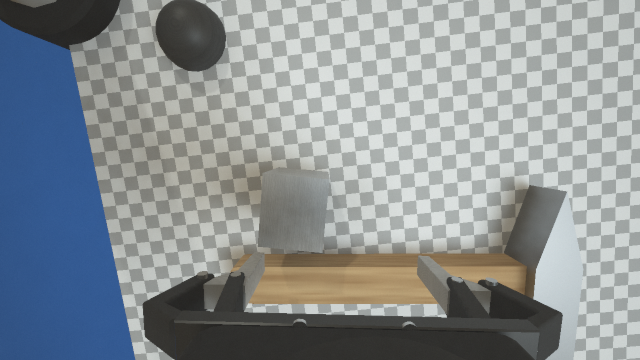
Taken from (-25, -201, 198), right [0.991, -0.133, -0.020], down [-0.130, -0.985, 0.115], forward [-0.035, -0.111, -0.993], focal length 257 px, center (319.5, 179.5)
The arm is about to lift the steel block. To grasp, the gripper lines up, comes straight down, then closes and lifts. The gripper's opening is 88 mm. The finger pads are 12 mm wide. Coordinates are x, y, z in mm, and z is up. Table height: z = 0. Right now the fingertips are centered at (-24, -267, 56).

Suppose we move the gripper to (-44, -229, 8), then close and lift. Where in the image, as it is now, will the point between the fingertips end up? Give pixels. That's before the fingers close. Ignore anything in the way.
(304, 190)

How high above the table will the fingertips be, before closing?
8 mm

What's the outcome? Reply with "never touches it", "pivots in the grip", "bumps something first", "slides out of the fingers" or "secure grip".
secure grip

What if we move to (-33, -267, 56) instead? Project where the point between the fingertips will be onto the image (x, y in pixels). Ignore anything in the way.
(326, 265)

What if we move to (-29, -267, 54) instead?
(331, 263)

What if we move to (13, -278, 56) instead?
(406, 275)

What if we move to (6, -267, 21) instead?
(380, 237)

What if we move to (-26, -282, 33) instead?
(338, 270)

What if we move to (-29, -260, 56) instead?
(331, 253)

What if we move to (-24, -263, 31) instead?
(337, 242)

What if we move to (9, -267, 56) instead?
(399, 256)
